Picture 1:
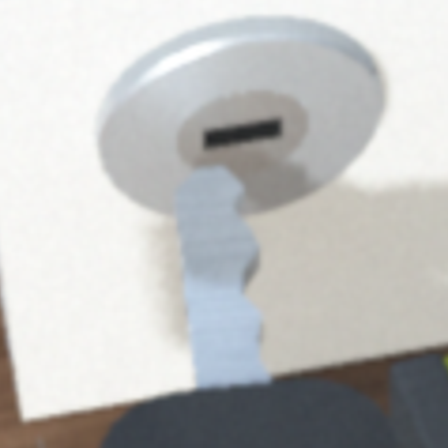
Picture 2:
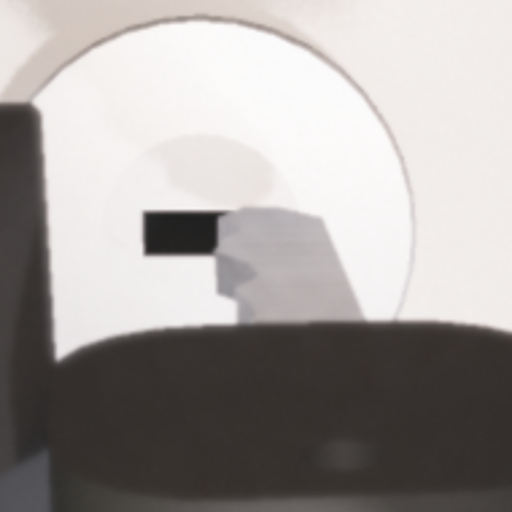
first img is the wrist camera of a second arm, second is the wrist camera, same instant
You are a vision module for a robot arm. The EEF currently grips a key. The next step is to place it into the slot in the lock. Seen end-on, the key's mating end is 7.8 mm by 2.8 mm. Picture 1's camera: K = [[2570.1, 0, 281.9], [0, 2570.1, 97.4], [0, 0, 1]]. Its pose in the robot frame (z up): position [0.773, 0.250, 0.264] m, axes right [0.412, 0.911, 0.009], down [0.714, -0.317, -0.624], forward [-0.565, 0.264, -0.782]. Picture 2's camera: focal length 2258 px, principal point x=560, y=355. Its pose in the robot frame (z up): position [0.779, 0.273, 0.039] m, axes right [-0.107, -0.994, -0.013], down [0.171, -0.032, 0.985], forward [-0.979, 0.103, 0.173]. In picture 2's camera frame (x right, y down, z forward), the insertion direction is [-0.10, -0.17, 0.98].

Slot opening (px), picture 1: x=242, y=133
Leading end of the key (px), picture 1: x=211, y=176
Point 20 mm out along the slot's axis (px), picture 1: x=284, y=292
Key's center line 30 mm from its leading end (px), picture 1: x=240, y=407
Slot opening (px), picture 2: x=202, y=233
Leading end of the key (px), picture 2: x=260, y=226
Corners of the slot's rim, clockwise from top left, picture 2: x=141, y=209, x=262, y=209, x=263, y=256, x=142, y=256
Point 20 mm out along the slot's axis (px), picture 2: x=185, y=272
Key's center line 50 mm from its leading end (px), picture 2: x=343, y=488
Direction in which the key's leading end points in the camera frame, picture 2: [-0.20, -0.30, 0.93]
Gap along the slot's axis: 4.0 mm
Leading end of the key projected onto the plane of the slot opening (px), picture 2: x=262, y=219
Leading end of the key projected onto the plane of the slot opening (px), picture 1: x=203, y=145
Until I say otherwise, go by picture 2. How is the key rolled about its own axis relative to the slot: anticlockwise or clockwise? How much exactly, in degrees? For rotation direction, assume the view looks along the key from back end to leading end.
0 degrees
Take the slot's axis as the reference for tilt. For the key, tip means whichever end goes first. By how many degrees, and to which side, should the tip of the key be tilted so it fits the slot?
6° to the right
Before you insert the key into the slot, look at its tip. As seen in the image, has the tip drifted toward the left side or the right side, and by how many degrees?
The left side, 6 degrees
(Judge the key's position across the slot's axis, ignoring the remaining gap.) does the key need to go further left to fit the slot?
yes
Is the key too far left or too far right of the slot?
right
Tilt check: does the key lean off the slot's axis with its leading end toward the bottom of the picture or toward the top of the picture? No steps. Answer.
Up
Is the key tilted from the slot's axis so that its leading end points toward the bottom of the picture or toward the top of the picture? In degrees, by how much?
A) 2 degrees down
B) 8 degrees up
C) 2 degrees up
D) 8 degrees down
B
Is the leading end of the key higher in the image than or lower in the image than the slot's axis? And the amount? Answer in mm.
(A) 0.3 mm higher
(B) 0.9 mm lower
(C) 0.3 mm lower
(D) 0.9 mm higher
D
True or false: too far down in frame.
False
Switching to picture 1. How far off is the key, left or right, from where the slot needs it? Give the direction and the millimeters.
4.2 mm left
